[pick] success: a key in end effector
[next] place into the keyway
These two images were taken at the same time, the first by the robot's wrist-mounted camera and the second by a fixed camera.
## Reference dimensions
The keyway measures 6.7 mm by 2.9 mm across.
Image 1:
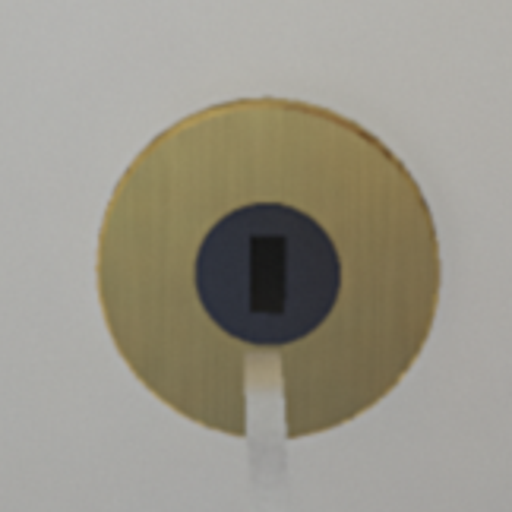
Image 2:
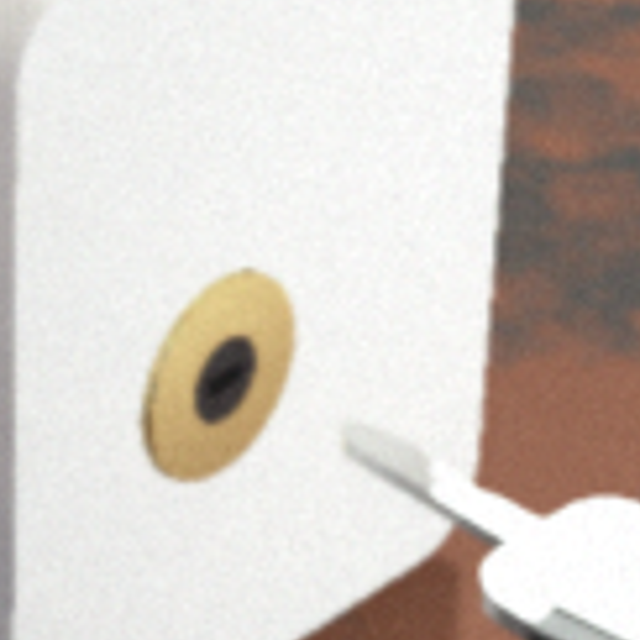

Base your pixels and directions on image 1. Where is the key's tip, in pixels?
(262, 364)

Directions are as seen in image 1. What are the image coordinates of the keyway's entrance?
(267, 274)

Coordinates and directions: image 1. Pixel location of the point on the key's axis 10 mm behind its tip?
(266, 447)

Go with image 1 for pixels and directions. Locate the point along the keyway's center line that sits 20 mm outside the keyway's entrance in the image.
(265, 395)

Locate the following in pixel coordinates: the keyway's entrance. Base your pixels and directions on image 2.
(225, 379)

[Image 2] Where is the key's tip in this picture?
(344, 428)

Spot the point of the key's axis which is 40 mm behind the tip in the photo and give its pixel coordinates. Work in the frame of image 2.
(582, 572)

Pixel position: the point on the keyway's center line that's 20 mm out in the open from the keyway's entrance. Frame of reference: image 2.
(346, 439)

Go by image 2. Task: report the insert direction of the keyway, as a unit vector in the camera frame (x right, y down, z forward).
[-0.79, -0.41, 0.46]

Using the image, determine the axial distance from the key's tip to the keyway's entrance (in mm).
18 mm

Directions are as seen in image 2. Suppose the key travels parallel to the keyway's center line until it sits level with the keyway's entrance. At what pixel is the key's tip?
(232, 373)

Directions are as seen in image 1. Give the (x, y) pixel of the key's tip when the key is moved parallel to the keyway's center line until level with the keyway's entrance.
(264, 256)

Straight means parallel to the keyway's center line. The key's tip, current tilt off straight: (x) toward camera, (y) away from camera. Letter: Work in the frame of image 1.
x

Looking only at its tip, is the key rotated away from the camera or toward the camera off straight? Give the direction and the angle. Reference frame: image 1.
Toward the camera, 4°

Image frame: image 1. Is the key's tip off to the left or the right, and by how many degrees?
The left, 2°

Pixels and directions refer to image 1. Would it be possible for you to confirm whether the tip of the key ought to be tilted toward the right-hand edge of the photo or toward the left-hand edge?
It ought to be tilted toward the right-hand edge.

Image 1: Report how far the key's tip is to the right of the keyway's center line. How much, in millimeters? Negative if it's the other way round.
0

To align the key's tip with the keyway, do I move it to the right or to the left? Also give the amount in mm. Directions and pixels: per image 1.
0 mm

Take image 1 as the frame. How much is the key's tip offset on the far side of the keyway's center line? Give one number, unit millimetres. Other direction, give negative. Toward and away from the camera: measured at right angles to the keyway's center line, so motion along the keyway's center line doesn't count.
-1

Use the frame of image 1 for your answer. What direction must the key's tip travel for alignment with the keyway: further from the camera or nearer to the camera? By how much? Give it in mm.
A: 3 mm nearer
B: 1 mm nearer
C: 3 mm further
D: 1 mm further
D

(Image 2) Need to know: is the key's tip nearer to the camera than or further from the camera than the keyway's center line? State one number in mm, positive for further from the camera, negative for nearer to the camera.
+1

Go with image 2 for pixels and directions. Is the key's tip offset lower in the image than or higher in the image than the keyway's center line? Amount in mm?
higher, 1 mm

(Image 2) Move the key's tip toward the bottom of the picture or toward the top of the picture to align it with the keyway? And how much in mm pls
down, 1 mm
